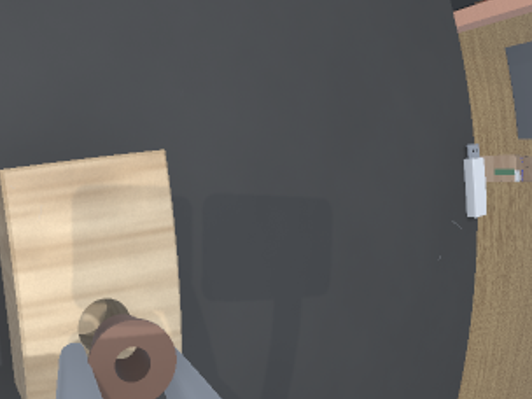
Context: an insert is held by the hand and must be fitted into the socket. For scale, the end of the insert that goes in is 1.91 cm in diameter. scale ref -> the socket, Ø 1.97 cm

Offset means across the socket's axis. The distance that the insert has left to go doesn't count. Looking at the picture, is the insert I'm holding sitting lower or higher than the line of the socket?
lower

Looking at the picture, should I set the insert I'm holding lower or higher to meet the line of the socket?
higher

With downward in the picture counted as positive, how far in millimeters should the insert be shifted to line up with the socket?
-2 mm

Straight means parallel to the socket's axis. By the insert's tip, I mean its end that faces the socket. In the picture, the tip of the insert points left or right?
right

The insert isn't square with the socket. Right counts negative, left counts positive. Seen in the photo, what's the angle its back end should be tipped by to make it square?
-12°

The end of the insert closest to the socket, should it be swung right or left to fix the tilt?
It should be swung left.

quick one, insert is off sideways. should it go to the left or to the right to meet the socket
to the left
